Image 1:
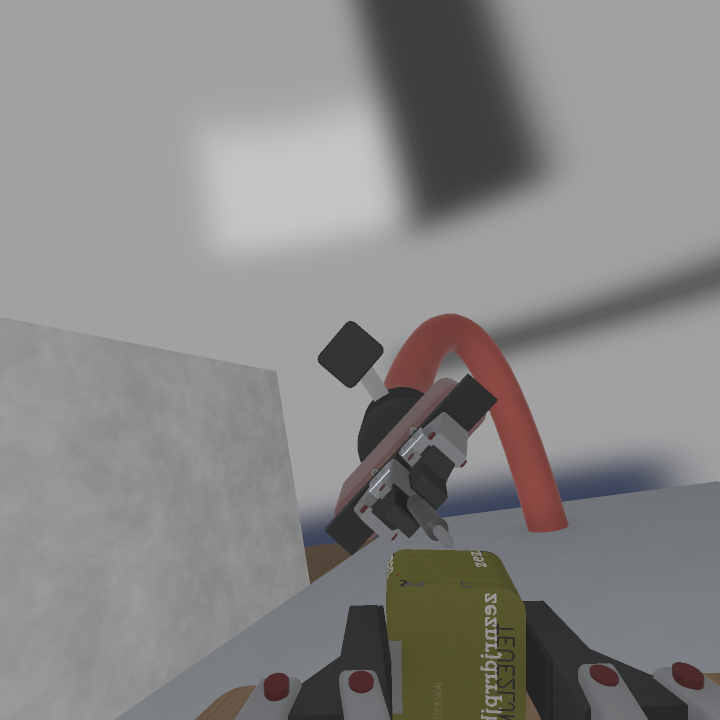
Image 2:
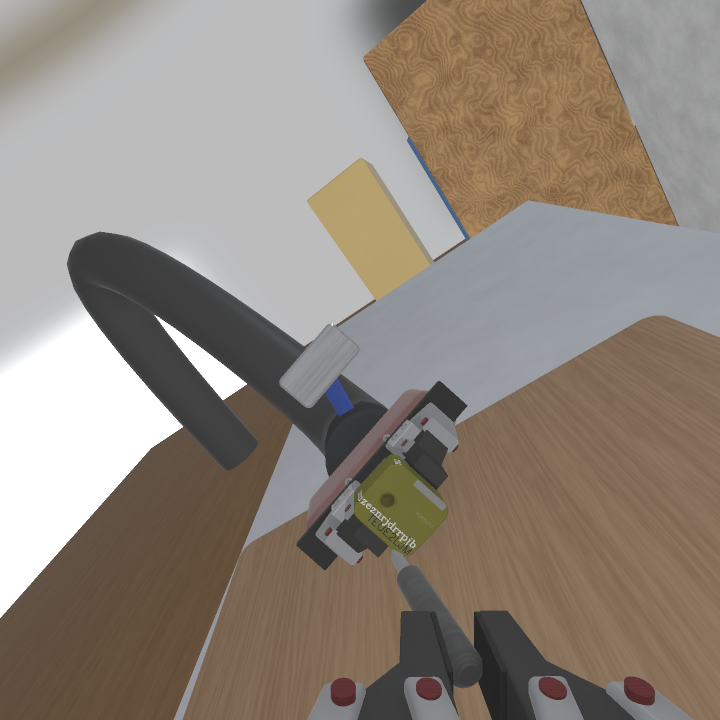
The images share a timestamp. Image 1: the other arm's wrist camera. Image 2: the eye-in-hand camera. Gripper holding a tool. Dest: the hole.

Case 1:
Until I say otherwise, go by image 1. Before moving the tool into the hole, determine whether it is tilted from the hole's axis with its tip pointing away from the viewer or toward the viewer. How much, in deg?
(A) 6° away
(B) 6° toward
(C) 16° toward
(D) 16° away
B
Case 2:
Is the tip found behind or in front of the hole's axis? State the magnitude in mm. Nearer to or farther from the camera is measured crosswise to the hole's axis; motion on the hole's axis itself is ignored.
5.5 mm behind
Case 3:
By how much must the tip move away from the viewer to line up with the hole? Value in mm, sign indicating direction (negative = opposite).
-5.5
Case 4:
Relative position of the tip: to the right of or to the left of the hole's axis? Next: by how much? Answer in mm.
4.4 mm right
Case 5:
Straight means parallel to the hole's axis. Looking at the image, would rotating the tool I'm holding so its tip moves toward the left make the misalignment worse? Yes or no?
No
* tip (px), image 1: [452, 547]
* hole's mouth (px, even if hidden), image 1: [447, 585]
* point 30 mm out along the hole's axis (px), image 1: [434, 533]
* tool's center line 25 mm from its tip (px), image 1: [433, 525]
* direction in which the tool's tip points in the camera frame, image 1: [0.05, -0.09, -0.99]
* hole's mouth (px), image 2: [387, 501]
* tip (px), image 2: [392, 550]
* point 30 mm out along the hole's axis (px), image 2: [394, 532]
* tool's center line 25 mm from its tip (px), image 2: [415, 588]
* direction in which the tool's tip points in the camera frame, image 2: [-0.18, -0.02, 0.98]
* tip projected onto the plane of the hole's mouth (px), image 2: [386, 517]
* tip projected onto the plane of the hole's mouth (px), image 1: [469, 601]
